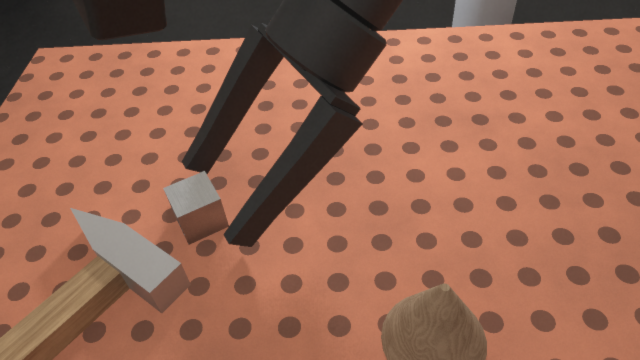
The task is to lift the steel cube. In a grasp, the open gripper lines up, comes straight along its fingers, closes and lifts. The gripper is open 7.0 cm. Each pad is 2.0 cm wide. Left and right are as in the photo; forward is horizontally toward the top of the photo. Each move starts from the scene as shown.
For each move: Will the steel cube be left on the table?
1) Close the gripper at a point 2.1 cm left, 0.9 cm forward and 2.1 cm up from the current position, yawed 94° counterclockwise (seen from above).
Yes.
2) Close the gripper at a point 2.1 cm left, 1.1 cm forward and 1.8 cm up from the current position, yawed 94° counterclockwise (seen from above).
Yes.
